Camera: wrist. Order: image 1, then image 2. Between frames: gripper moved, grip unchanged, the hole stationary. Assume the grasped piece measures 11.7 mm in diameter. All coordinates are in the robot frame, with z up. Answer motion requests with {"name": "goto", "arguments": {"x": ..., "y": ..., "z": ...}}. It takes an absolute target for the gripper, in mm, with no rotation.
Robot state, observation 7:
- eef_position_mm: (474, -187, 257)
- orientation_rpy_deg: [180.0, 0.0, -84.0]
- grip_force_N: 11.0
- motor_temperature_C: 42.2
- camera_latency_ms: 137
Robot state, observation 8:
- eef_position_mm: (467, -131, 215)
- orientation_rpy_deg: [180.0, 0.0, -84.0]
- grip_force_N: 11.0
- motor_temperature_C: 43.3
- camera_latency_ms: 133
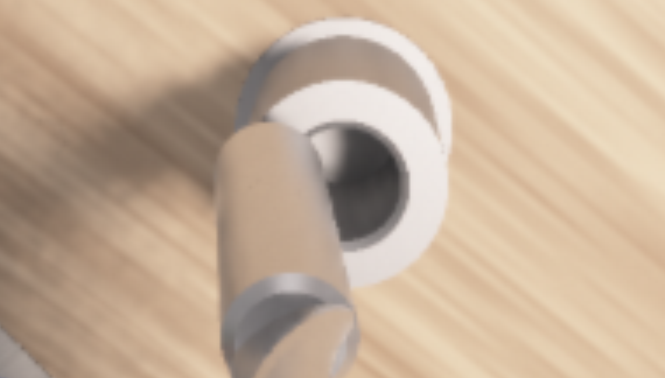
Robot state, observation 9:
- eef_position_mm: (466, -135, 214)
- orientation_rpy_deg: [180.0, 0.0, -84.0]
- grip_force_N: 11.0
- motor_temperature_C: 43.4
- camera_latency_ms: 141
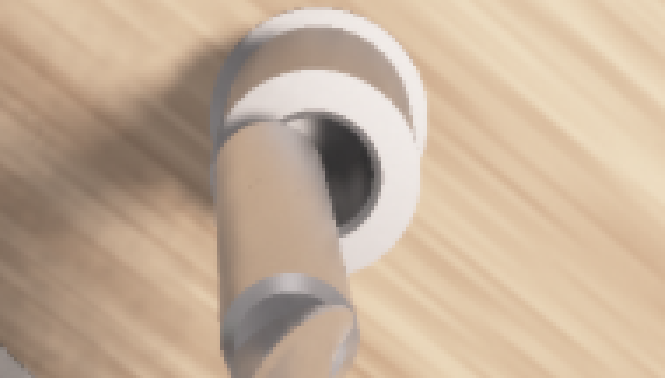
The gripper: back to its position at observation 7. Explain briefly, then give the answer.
Now at (466, -135, 214)
Move by (8, -52, 43)
x: 466 + 8 = 474
y: -135 - 52 = -187
z: 214 + 43 = 257
Answer: {"name": "goto", "arguments": {"x": 474, "y": -187, "z": 257}}
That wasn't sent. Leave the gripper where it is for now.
{"name": "goto", "arguments": {"x": 466, "y": -135, "z": 214}}
